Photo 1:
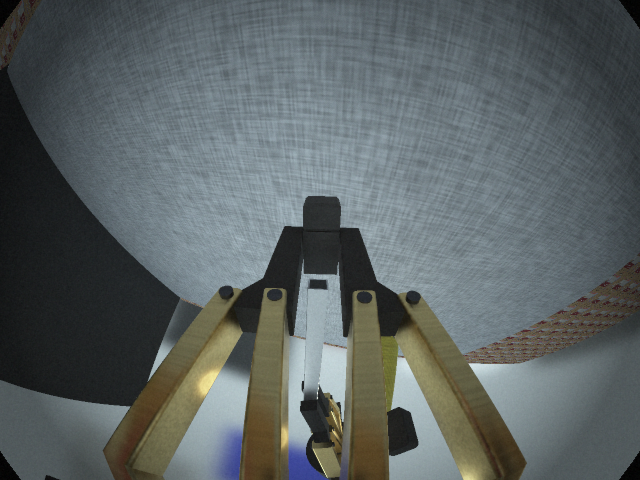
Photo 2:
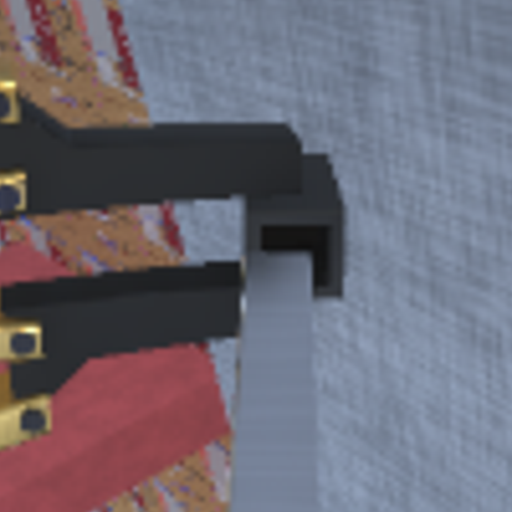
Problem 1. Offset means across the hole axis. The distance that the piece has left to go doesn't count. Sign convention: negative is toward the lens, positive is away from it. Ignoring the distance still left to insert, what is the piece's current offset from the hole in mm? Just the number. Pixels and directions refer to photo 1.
-3.4

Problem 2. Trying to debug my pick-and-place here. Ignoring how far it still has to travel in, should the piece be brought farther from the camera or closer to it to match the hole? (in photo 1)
Farther

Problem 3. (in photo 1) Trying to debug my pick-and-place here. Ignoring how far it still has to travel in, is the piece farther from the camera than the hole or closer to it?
Closer

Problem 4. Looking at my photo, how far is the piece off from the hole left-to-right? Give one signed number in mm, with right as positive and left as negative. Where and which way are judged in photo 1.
-0.9 mm

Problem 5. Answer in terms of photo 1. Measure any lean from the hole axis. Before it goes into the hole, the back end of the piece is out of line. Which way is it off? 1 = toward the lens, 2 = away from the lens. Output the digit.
1

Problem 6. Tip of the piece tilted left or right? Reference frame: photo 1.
Right

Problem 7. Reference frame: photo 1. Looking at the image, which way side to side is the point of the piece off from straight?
Right
